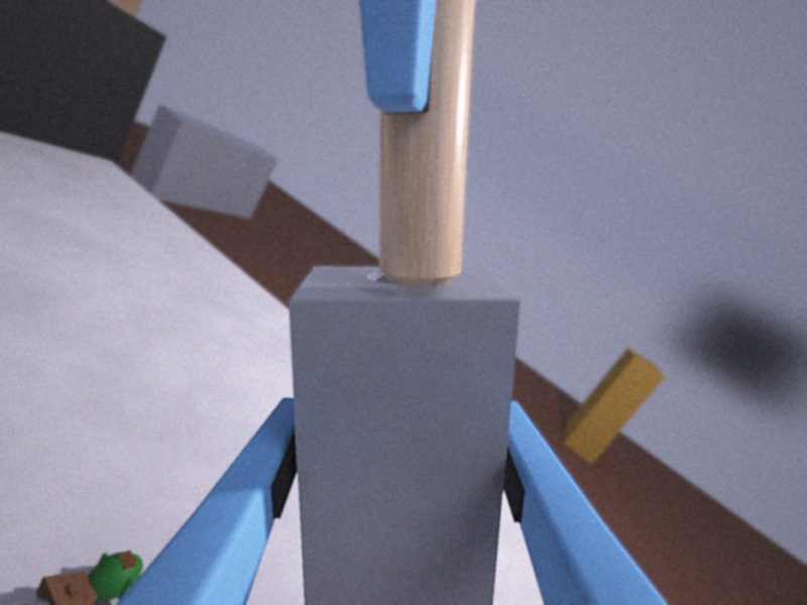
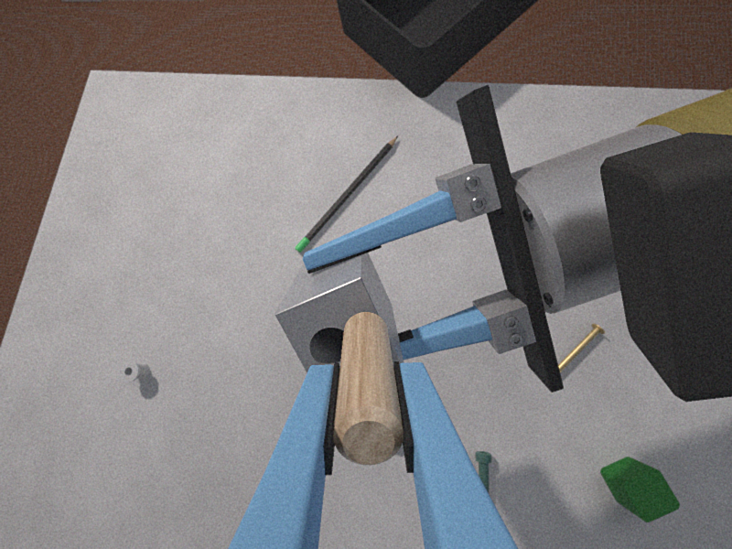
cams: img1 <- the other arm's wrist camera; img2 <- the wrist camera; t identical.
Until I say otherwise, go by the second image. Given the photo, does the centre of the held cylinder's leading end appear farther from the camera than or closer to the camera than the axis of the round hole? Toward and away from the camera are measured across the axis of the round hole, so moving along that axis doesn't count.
Closer

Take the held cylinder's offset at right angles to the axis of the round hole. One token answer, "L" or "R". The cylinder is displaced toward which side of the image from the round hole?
R

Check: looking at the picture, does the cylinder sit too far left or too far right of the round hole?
Too far right
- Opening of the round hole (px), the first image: [402, 276]
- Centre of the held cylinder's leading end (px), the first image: [419, 281]
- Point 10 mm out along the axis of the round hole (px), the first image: [403, 229]
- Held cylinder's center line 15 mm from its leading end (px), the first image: [421, 195]
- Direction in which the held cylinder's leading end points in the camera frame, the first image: [-0.02, 0.97, 0.26]
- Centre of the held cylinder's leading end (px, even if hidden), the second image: [365, 329]
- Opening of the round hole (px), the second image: [331, 347]
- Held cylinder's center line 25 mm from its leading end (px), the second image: [366, 368]
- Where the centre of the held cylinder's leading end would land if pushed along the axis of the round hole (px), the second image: [365, 327]
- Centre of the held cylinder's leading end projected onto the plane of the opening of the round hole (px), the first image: [419, 291]

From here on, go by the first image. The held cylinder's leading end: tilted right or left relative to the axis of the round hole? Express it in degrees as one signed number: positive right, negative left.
0

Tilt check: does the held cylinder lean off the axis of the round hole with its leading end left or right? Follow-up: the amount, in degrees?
0 degrees
